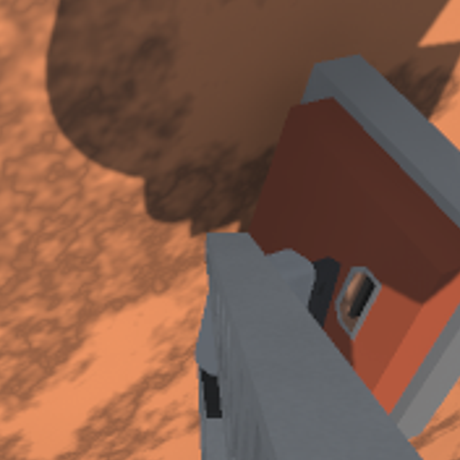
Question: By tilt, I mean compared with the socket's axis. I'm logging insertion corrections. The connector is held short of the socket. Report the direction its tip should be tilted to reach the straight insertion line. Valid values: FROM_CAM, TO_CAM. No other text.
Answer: TO_CAM
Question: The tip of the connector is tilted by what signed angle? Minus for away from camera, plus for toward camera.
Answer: -15°
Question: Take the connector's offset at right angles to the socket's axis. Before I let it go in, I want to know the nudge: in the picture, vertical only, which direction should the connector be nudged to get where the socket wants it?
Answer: Down
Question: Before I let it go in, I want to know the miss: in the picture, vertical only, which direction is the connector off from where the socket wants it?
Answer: Up
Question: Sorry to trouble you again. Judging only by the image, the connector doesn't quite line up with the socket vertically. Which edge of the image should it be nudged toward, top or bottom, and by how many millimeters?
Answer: Bottom, 3 mm
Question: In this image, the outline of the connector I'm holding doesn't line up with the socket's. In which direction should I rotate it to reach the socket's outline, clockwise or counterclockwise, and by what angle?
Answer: Clockwise, 16°.
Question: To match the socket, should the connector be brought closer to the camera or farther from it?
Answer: Farther
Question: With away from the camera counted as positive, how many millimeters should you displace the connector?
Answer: 9 mm
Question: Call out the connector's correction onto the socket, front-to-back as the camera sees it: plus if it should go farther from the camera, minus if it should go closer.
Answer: +9 mm
